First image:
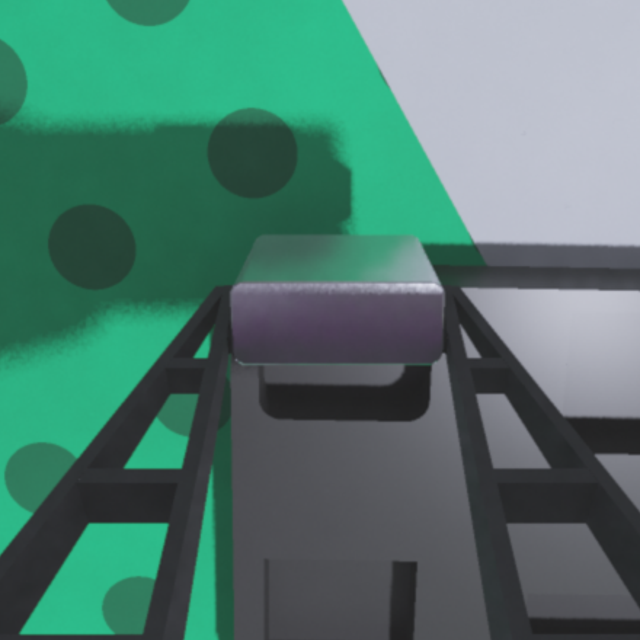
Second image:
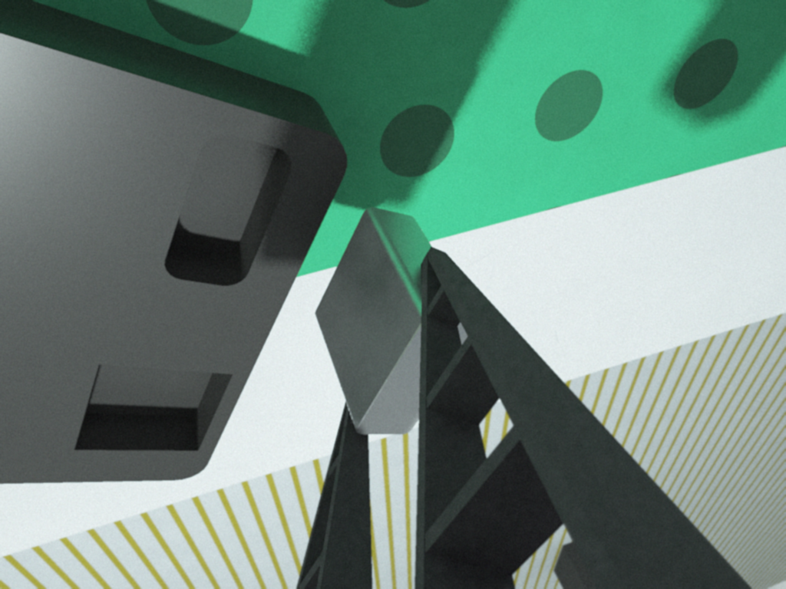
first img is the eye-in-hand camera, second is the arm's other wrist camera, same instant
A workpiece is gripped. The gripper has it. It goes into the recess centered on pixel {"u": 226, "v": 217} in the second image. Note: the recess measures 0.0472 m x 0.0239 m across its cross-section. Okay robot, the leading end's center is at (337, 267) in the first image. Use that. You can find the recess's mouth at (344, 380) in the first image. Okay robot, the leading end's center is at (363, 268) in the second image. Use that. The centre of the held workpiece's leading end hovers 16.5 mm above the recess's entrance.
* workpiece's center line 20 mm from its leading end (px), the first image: (337, 290)
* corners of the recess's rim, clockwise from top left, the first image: (258, 337), (433, 340), (429, 422), (258, 419)
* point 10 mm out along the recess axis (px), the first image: (345, 395)
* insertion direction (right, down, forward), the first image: [0.00, -0.23, 0.97]
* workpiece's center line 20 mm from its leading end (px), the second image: (385, 316)
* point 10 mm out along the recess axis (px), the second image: (232, 238)
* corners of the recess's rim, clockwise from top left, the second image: (207, 128), (298, 153), (241, 288), (159, 276)
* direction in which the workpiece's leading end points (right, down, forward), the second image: [-0.32, -0.65, 0.69]
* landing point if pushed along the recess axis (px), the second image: (347, 234)
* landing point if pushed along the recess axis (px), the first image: (337, 251)
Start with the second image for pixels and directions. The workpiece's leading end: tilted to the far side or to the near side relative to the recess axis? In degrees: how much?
0°
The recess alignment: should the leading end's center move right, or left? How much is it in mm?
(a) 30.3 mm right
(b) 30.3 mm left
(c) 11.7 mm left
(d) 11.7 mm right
b
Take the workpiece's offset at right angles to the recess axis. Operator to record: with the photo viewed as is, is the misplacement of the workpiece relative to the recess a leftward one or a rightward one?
Rightward
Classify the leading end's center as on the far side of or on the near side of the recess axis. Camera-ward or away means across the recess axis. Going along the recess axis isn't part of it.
far side
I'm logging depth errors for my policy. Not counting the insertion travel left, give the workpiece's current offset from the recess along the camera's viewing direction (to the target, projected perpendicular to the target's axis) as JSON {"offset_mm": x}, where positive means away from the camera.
{"offset_mm": 19.7}
